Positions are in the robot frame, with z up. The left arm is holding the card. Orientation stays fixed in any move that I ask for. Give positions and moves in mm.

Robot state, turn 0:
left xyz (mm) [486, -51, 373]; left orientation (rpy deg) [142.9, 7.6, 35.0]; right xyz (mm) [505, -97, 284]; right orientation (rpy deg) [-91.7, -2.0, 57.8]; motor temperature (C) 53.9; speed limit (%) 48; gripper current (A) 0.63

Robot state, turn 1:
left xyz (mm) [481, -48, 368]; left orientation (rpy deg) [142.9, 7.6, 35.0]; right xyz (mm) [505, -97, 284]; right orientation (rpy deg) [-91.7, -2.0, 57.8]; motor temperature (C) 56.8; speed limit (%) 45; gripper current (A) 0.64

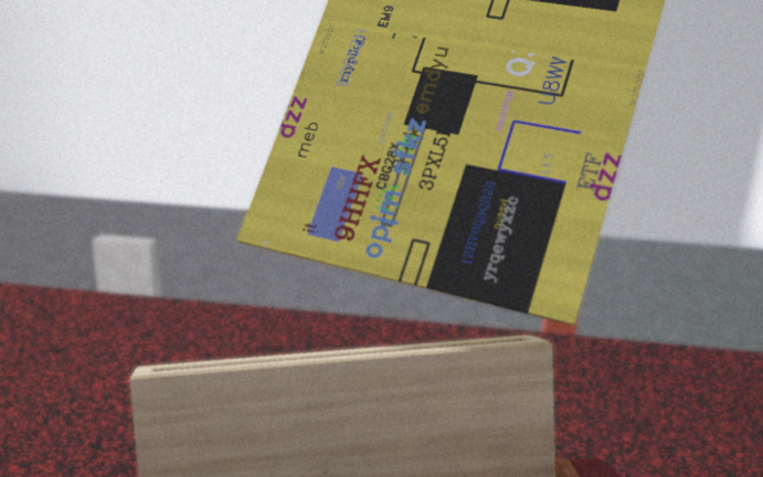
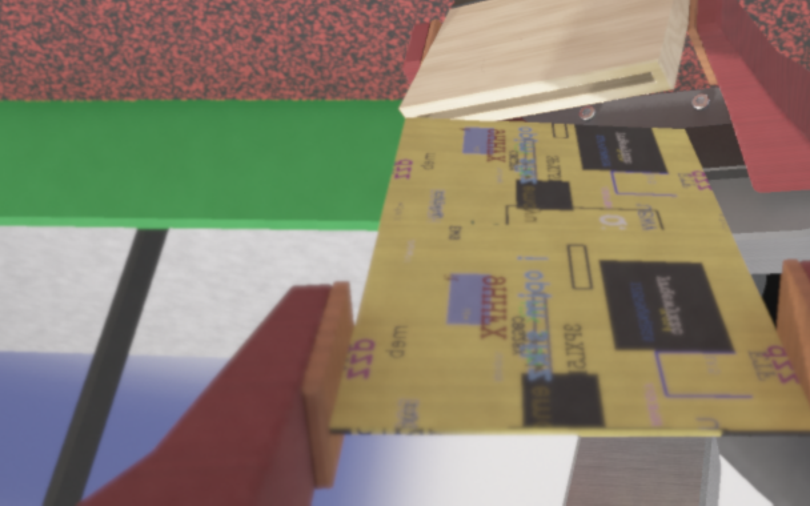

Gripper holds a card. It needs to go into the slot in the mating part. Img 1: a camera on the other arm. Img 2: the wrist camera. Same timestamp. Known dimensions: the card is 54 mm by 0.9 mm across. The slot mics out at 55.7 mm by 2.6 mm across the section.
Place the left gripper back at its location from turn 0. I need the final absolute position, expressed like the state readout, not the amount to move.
[486, -51, 373]
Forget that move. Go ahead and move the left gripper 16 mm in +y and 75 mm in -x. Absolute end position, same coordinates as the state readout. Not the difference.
[406, -32, 368]
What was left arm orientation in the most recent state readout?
[142.9, 7.6, 35.0]
